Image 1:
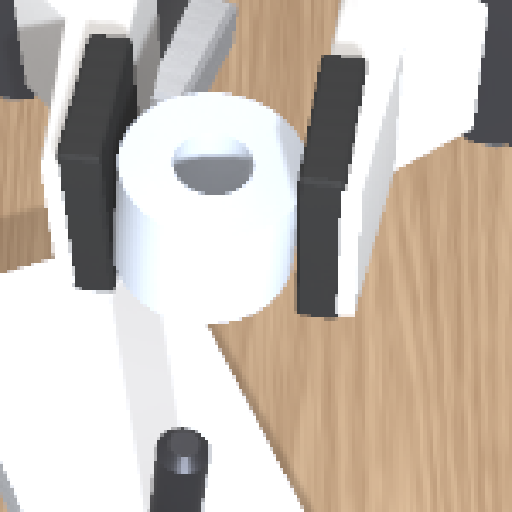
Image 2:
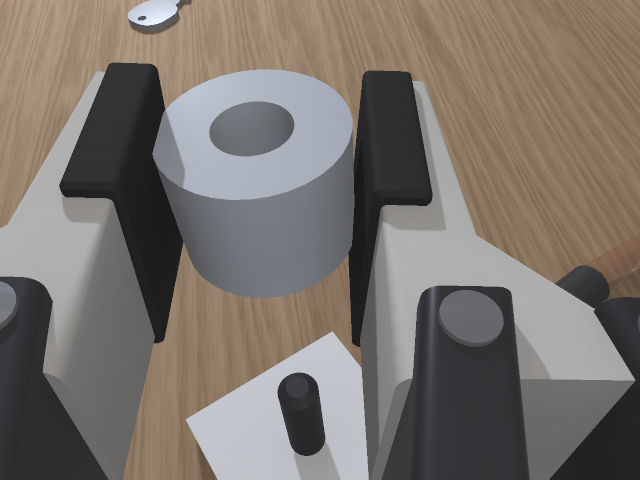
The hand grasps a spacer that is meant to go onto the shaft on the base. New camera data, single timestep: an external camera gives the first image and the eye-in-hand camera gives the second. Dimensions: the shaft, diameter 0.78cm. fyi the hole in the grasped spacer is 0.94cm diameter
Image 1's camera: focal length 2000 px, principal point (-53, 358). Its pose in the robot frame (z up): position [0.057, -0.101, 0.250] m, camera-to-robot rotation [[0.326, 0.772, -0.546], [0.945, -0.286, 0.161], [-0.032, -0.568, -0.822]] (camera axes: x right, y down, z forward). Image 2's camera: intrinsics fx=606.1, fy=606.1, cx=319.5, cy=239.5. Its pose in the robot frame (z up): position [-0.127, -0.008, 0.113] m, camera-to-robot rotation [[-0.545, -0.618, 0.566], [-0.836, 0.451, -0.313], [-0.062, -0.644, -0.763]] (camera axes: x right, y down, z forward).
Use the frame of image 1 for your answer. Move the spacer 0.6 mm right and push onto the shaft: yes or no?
Yes. It's already straight, so go ahead.
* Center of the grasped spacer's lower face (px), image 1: (202, 252)
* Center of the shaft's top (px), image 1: (183, 443)
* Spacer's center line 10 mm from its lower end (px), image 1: (208, 201)
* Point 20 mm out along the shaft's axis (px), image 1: (193, 364)
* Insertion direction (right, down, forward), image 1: [0.03, 0.57, 0.82]
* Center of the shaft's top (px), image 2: (297, 387)
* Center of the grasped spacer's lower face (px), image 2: (271, 230)
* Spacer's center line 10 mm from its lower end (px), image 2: (260, 174)
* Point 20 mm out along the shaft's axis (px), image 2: (285, 330)
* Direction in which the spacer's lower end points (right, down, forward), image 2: [0.06, 0.65, 0.76]
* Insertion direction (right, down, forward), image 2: [0.06, 0.64, 0.76]
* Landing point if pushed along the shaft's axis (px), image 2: (300, 385)
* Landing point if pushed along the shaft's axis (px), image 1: (179, 444)
